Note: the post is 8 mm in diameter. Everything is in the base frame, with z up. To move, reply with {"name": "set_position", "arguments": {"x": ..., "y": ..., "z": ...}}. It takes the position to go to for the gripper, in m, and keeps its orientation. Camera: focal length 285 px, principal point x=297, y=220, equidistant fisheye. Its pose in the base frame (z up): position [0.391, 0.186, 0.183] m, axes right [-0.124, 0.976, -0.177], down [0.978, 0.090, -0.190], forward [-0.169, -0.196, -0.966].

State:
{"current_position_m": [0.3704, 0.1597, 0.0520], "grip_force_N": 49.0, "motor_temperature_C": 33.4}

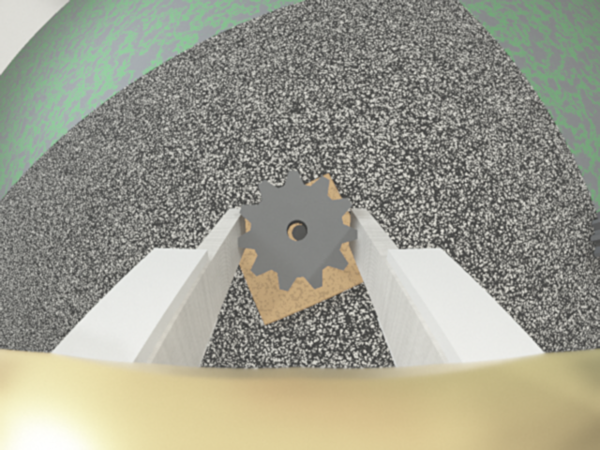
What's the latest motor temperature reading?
33.4 C
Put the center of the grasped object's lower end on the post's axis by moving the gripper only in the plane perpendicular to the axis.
{"name": "set_position", "arguments": {"x": 0.3693, "y": 0.1595, "z": 0.0520}}
